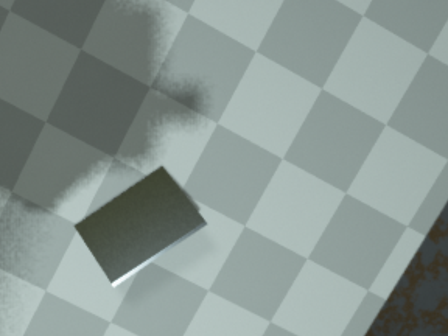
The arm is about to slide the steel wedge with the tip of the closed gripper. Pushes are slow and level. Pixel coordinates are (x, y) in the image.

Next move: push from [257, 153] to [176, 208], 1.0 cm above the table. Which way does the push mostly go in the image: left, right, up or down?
left

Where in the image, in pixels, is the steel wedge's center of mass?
[141, 231]

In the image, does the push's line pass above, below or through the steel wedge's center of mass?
Through it

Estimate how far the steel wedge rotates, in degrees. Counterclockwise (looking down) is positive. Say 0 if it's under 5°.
0
